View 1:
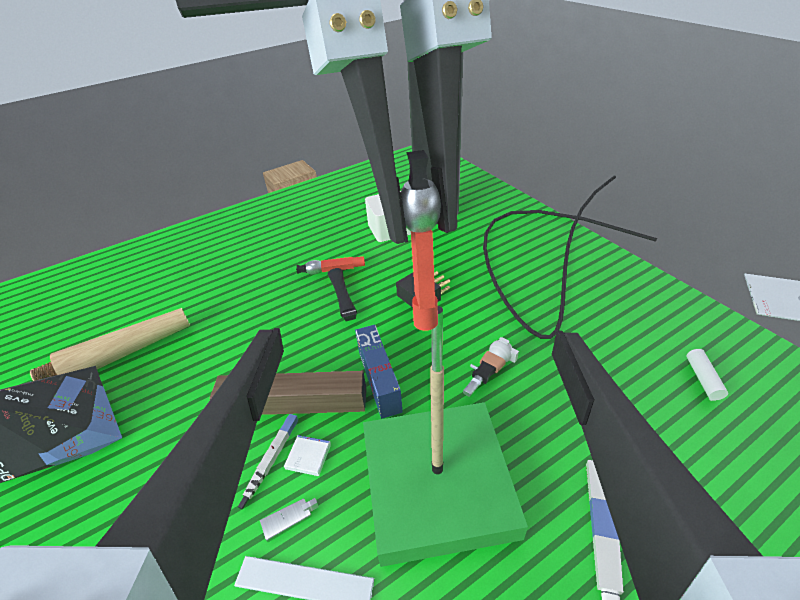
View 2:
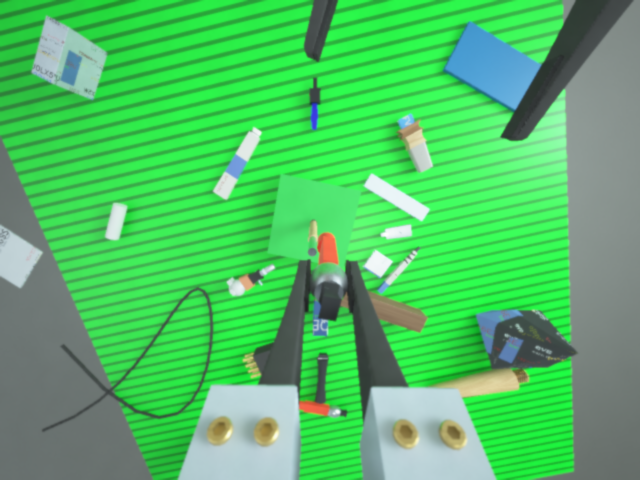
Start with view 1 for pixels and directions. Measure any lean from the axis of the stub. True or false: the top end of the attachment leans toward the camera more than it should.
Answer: False
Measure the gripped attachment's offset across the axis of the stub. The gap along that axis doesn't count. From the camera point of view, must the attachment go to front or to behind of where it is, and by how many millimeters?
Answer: To behind, 9 mm
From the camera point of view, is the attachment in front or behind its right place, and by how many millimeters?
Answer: In front, 9 mm
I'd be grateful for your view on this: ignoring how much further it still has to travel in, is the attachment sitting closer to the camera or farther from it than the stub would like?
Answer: closer
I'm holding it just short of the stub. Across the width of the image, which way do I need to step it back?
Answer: To the right.
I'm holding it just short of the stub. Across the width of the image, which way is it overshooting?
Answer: To the left.
